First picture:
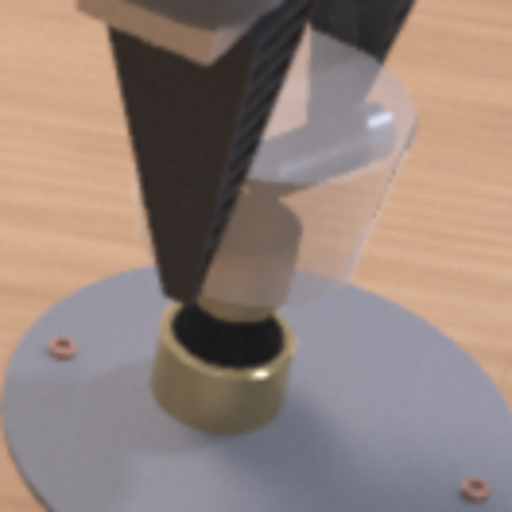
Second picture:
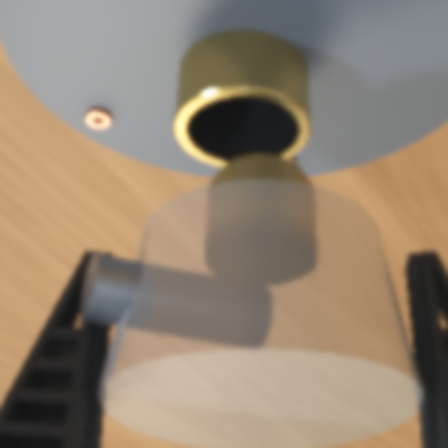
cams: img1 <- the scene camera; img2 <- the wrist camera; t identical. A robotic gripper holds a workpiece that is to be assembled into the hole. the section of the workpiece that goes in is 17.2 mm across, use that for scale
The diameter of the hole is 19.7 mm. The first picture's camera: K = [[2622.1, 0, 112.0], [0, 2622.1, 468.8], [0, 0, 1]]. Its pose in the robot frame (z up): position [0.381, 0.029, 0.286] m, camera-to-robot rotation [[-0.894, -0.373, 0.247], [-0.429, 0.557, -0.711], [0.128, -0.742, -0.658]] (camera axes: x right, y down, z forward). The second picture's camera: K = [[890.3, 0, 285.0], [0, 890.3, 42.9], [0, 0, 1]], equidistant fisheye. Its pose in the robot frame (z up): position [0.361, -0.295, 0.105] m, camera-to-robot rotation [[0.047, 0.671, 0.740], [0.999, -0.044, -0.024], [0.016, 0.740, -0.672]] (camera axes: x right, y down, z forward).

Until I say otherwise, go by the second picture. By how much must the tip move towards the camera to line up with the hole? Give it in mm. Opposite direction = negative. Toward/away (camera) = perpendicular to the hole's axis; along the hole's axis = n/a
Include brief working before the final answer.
The second picture: tip at (261, 179), hole at (242, 131)
The first picture: tip at (235, 294), hole at (228, 332)
Let g be the gap along the axis, d the offset away from the second picture's camera, and s the offset to the right in the second picture
s ≈ 3.2 mm
In the second picture it looks 7.8 mm out along the axis: 0.8 g + 0.6 d - 0.01 s = 7.8
In the first picture it looks -0.1 mm across the axis (right is positive): -0.93 d - 0.36 s = -0.1
Solving: g = 10.6 mm, d = -1.1 mm
=> -1.1
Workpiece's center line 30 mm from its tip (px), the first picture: (265, 144)
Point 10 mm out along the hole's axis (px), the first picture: (237, 285)
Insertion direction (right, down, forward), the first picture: [-0.13, 0.74, 0.66]
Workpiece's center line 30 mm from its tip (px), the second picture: (261, 353)
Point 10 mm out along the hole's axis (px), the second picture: (241, 180)
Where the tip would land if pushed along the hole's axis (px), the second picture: (261, 127)
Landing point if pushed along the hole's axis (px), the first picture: (225, 344)
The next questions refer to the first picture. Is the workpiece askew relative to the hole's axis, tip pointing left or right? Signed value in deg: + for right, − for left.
0
